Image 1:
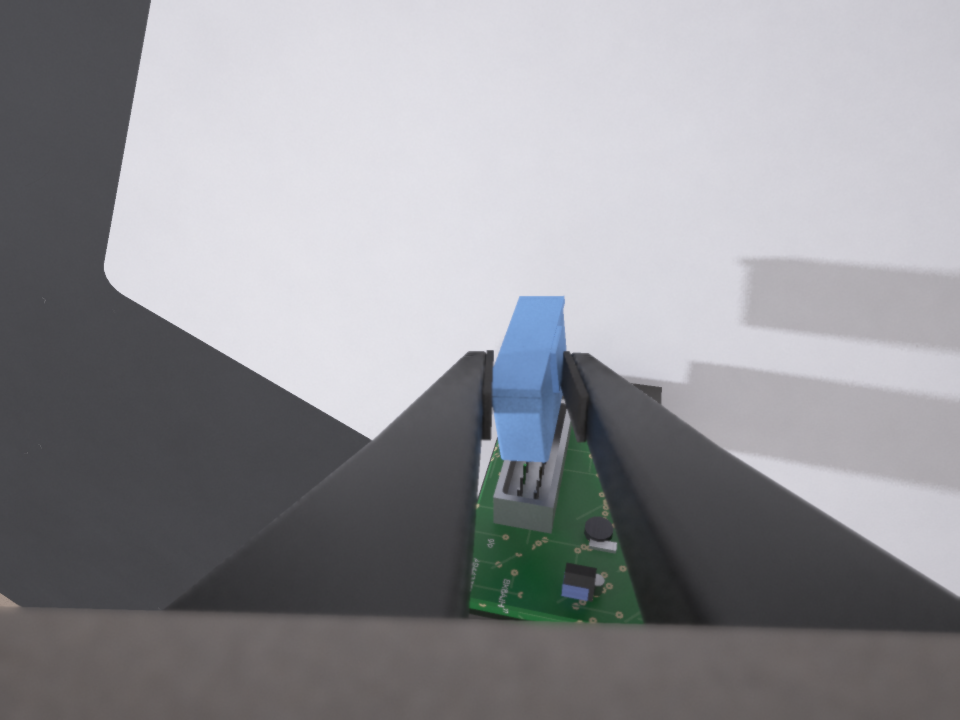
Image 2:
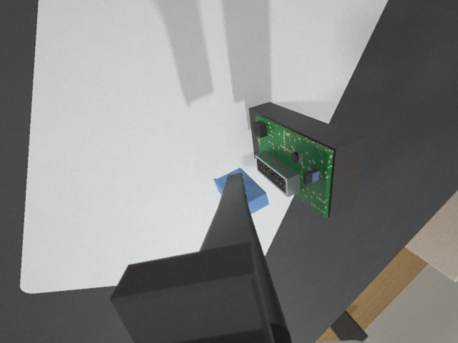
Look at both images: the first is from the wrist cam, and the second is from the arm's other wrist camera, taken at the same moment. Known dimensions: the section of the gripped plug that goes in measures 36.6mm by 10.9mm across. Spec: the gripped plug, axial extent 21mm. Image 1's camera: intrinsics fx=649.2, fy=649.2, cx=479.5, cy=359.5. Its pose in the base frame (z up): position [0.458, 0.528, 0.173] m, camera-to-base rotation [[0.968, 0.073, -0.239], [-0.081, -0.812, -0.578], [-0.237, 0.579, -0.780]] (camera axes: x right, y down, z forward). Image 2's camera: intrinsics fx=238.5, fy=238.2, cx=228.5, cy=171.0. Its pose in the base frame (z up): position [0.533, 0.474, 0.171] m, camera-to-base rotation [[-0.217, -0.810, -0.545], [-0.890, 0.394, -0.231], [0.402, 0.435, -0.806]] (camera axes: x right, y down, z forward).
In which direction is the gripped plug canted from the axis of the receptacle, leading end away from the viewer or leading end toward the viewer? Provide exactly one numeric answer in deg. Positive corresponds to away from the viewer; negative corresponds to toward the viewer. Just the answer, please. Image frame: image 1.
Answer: -1.3

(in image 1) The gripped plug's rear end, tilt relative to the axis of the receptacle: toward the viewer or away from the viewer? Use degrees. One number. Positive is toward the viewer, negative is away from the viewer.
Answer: -1.3

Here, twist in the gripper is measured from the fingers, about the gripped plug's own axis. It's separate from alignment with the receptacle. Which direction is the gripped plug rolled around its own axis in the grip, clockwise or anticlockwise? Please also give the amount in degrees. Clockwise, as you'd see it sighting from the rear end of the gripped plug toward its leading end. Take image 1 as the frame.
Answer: 11.5° clockwise

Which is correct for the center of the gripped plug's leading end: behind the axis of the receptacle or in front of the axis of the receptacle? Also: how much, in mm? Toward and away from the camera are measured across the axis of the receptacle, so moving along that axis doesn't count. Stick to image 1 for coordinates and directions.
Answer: 4 mm in front
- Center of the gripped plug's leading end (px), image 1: (537, 409)
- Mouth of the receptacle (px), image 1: (537, 445)
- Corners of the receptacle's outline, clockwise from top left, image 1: (528, 398), (567, 403), (547, 501), (501, 493)
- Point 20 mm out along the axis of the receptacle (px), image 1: (540, 385)
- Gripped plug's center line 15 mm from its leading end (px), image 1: (531, 359)
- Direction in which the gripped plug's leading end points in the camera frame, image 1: [0.14, 0.82, 0.56]
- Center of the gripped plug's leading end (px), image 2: (253, 184)
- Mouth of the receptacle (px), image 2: (270, 174)
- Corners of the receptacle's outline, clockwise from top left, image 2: (256, 157), (285, 180), (286, 194), (257, 169)
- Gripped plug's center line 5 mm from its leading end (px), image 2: (247, 187)
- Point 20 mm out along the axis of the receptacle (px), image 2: (244, 184)
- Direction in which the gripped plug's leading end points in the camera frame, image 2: [0.88, -0.44, 0.19]
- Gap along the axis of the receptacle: 15 mm
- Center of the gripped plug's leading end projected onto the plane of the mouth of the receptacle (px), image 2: (273, 176)
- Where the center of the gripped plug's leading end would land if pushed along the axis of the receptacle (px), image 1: (535, 454)

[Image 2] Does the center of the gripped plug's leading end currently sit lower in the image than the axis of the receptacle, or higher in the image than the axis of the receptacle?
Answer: Lower

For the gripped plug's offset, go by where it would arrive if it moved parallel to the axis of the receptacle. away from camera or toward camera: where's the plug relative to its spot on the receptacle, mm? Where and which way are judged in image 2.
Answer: toward camera, 3 mm

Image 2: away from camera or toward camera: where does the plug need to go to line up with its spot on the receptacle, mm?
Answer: away from camera, 3 mm
